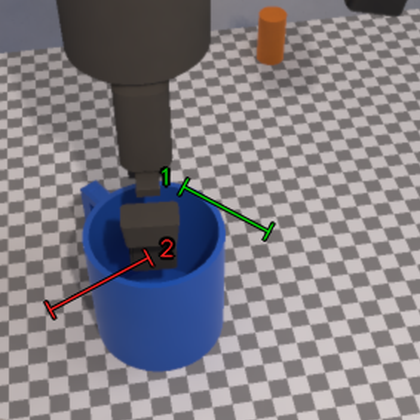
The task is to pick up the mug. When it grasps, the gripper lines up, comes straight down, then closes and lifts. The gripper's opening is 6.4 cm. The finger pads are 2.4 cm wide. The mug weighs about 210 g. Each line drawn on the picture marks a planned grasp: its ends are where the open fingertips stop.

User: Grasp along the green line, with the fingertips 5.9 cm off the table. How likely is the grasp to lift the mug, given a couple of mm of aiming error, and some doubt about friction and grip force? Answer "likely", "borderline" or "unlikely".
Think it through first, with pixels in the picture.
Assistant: Open fingertips: (183, 186) and (268, 231)
Way in: clear.
Between the pads: nothing. They close 0.4 cm to the side of it.
Answer: unlikely
